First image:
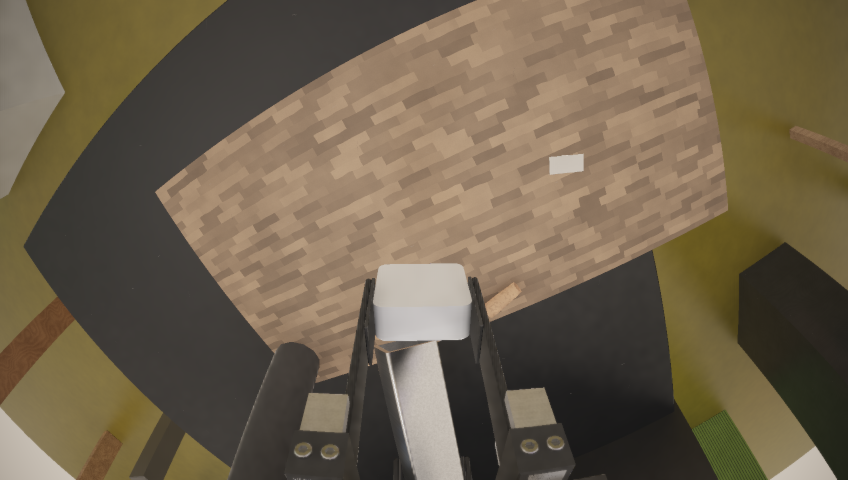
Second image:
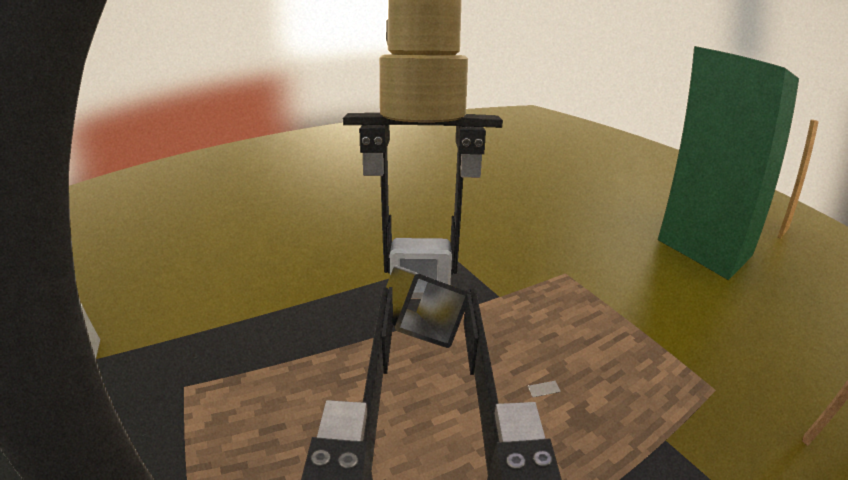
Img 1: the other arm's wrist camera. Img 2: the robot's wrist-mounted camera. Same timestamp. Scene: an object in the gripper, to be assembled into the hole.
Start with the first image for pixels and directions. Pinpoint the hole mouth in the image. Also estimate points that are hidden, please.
(418, 318)
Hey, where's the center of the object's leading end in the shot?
(404, 343)
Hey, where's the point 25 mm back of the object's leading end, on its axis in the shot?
(412, 384)
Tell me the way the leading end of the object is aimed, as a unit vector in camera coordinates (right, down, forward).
[-0.19, -0.98, 0.07]
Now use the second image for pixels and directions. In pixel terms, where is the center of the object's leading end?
(406, 290)
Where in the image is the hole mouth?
(418, 276)
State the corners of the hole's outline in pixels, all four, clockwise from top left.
(398, 258), (438, 259), (437, 292), (399, 292)
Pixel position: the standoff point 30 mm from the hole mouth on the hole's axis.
(417, 298)
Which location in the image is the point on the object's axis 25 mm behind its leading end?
(411, 294)
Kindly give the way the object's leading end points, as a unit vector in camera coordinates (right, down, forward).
[-0.18, 0.02, 0.98]
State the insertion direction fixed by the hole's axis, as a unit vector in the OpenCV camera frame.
[0.00, -0.43, 0.90]
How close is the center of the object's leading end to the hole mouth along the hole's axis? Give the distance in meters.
0.018 m
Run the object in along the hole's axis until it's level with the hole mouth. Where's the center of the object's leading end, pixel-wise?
(407, 277)
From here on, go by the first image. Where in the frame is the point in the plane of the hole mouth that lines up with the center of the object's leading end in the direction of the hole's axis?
(403, 317)
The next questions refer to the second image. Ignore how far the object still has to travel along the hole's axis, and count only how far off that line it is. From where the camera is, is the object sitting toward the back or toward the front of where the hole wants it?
back
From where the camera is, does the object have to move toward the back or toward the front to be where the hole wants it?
front
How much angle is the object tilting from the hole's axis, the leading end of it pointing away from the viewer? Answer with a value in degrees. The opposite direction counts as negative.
27
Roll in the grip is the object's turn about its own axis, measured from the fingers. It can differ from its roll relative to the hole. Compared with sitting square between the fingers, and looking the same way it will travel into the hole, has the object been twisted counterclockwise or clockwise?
clockwise
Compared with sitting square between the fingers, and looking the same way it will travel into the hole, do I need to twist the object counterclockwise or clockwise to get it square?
counterclockwise
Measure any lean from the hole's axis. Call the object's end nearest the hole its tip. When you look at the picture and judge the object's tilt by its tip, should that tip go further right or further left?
The tip should go further right.
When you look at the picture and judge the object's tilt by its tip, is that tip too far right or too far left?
The tip is too far left.
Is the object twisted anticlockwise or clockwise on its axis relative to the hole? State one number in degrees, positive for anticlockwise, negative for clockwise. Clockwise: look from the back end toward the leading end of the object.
-22
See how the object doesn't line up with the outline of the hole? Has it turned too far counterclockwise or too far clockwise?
clockwise
